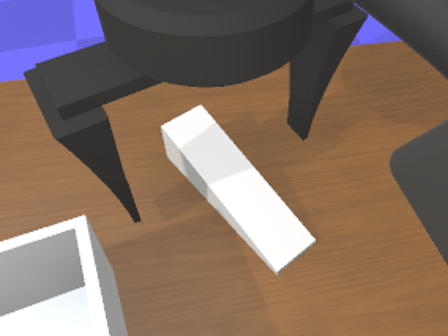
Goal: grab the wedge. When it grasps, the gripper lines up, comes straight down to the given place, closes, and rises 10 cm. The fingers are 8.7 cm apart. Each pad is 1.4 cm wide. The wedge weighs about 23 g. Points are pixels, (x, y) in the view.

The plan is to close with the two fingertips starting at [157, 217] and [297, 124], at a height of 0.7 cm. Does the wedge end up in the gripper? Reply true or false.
true
